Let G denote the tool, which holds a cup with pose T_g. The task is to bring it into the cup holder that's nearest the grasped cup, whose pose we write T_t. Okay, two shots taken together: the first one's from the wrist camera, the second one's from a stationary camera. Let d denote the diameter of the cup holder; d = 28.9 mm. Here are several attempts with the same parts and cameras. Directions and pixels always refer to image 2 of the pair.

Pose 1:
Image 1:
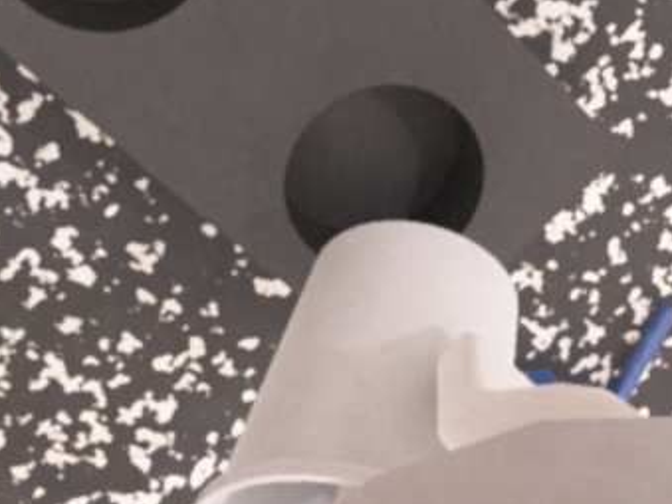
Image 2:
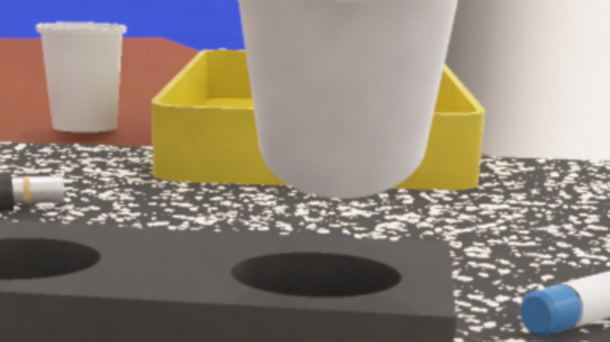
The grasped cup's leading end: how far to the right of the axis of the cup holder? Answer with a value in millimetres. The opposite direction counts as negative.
+3.3
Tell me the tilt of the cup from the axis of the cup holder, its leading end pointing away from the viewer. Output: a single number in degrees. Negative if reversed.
+32.0
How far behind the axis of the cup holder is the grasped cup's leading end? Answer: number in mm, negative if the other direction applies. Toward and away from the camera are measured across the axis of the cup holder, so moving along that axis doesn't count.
-4.8
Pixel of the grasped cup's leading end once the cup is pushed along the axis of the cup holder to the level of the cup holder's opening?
(335, 281)
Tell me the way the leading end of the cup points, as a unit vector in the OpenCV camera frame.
[0.03, 0.57, 0.82]
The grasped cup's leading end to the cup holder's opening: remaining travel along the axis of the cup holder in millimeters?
23.1 mm

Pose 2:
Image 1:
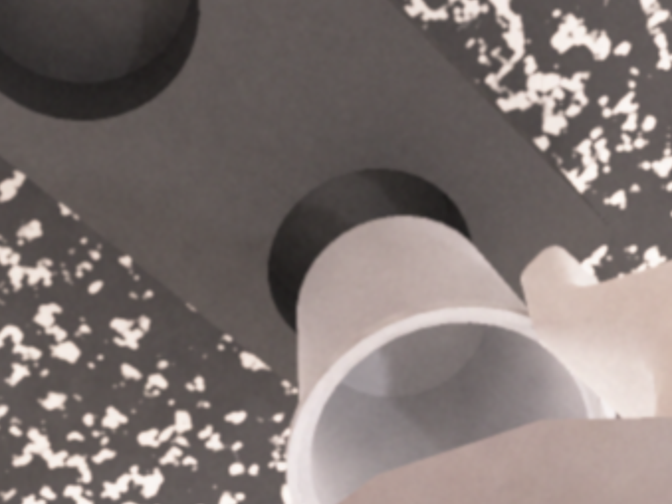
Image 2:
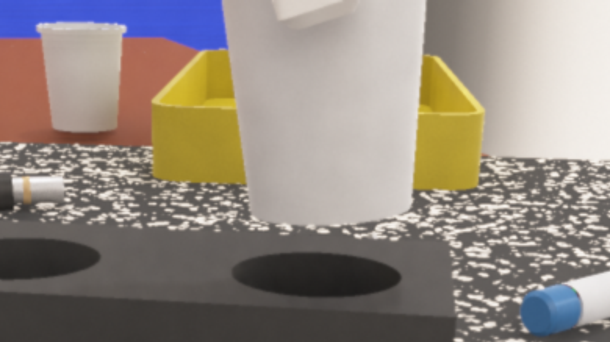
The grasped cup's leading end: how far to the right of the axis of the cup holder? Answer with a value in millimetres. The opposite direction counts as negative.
+2.0
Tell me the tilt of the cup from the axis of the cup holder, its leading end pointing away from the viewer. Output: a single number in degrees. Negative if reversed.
-1.0
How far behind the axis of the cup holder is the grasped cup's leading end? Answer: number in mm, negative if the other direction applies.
-0.1
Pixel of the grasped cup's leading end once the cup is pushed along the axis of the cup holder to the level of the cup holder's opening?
(327, 274)
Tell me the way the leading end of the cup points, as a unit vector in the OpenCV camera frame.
[0.06, 0.92, 0.38]
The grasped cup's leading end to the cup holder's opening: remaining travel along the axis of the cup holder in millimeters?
11.1 mm

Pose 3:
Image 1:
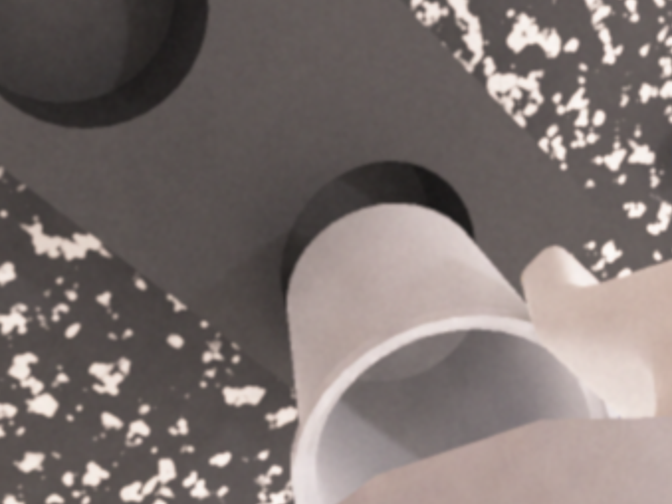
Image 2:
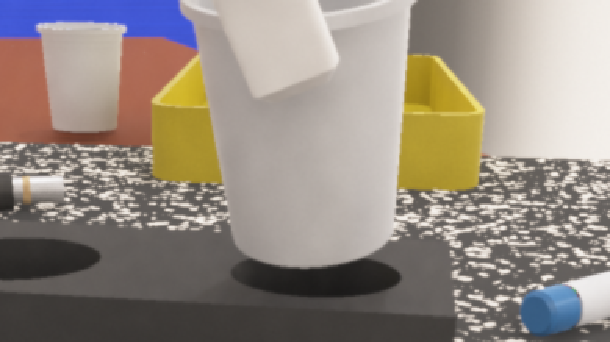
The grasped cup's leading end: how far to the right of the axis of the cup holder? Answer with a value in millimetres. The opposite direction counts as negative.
-0.8
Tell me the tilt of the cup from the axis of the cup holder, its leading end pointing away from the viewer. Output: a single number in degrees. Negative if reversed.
+12.6
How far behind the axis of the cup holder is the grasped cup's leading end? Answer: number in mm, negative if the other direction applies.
-2.9
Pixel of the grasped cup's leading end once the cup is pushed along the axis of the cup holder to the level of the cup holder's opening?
(311, 277)
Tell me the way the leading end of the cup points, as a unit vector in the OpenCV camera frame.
[0.08, 0.81, 0.58]
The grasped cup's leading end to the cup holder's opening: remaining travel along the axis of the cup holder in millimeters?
8.1 mm
